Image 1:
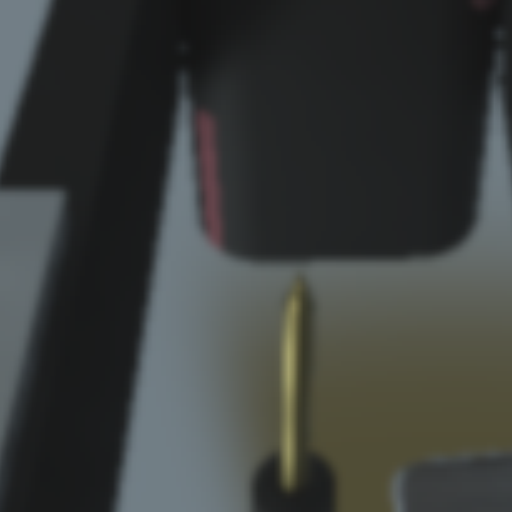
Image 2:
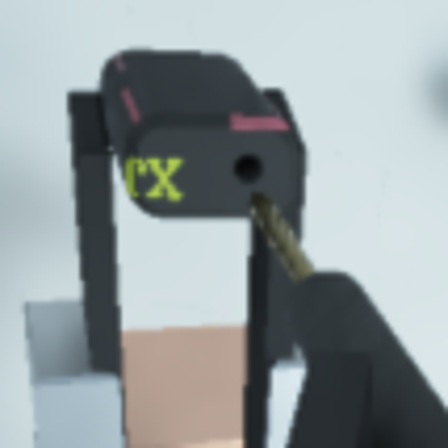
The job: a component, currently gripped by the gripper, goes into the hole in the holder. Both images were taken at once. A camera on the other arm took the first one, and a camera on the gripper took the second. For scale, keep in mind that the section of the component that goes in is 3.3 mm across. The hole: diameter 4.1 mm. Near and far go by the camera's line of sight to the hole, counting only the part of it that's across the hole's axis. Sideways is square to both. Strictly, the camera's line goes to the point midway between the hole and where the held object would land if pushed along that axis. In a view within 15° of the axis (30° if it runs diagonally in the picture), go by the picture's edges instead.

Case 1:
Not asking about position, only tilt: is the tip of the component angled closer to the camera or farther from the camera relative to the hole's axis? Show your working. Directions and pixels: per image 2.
Tip at (253,193)
50 mm back along its center line: (344,339)
If it were straight, that would be at (334,329)
The difference has a component of 13.8 px farther from the camera
At about 7.93 px/mm, that's 13.8 / 7.93 = 1.7 mm
Its tail end leans asin(1.7 / 50) = 2° that way, so its tip points closer to the camera
Answer: closer
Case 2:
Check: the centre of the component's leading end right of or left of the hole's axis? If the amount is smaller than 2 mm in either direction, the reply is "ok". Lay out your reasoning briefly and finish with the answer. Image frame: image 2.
Tip at (253,193), hole at (248,168)
Gap along the axis ≈ 11.9 mm
Pushed straight in, it lands at (239,168)
Its miss has a component of 7.8 px left
Scale that way ≈ 6.57 px/mm
Offset = 7.8 / 6.57 = 1.2 mm
Answer: ok
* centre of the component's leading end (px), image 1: (300,273)
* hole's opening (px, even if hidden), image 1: (284,199)
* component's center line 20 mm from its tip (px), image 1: (297,384)
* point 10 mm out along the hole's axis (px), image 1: (286,261)
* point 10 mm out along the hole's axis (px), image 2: (260,188)
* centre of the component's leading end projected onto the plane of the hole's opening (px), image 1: (298,199)
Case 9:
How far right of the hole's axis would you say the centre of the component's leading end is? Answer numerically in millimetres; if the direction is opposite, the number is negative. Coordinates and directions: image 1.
+1.3
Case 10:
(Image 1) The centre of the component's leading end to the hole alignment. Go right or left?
left
